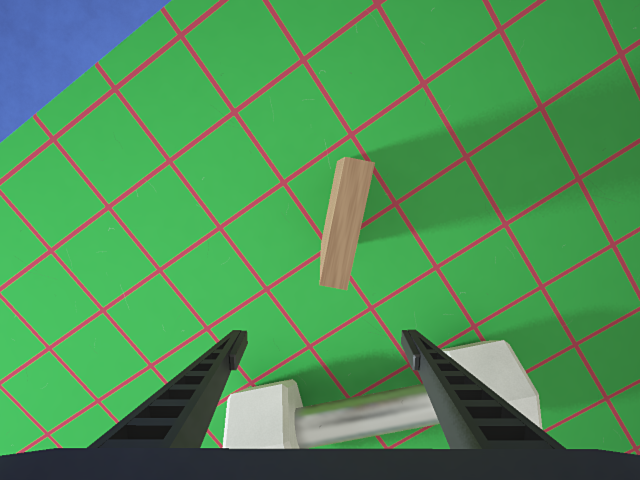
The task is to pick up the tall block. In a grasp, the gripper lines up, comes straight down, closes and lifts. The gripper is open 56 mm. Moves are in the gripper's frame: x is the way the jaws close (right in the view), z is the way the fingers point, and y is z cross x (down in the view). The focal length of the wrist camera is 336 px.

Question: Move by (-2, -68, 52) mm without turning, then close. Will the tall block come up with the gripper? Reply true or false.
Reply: false

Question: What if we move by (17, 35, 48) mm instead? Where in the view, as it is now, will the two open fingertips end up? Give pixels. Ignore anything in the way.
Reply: (302, 353) and (409, 353)
